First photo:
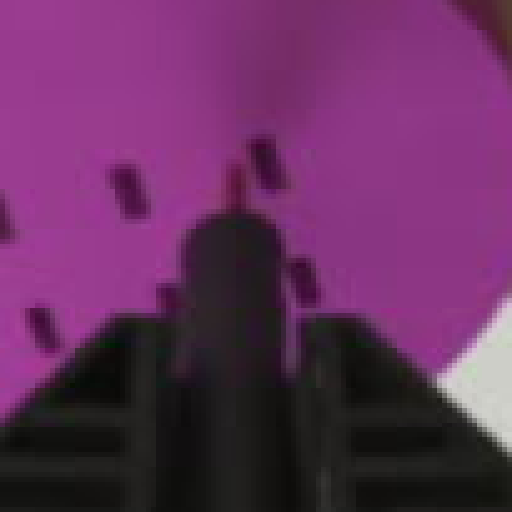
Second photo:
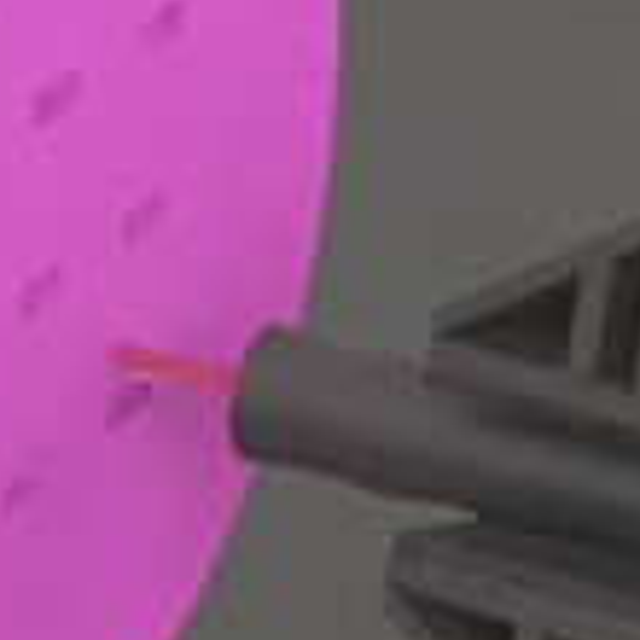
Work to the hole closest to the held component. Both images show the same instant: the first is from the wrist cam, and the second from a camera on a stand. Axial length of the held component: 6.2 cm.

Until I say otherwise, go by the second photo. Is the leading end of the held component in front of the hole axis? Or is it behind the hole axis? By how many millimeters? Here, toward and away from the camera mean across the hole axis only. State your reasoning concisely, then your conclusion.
The second photo: tip at (125, 357), hole at (129, 403)
The first photo: tip at (230, 187), hole at (267, 165)
Let g be the gap along the axis, d the offset away from the second photo's camera, and s the offset downward in the second photo
s ≈ -2.6 mm
In the second photo it looks -0.9 mm out along the axis: 0.93 g + 0.36 d = -0.9
In the first photo it looks 1.8 mm out along the axis: 0.62 g - 0.76 d + 0.18 s = 1.8
Solving: g = 0.1 mm, d = -2.9 mm
Answer: in front, 2.9 mm

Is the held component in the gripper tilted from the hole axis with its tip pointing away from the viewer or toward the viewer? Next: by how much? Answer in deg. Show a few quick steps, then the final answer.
Tip at (125, 357)
30 mm back along its center line: (596, 473)
If it were straight, that would be at (596, 473)
The difference has a component of 0.0 px toward the viewer
At about 5.18 px/mm, that's 0.0 / 5.18 = 0.0 mm
Its rear end leans asin(0.0 / 30) = 0° that way
Answer: 0°

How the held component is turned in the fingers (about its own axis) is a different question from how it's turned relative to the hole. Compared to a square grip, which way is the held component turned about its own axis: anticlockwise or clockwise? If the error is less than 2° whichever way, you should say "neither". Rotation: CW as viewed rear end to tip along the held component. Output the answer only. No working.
clockwise

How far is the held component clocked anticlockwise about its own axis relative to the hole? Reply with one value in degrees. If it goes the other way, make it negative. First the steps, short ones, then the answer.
Across its tip, its midline runs from (122, 370) to (129, 344)
Matched to the hole, that would run from (124, 369) to (126, 344)
So it's rolled about 27° clockwise
Answer: -27
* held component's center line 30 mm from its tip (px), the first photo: (235, 443)
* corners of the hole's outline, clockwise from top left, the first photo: (244, 140), (272, 135), (289, 189), (262, 195)
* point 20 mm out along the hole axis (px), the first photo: (275, 326)
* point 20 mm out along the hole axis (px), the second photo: (437, 481)
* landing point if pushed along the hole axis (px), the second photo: (123, 356)
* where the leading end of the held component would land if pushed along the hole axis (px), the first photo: (230, 186)
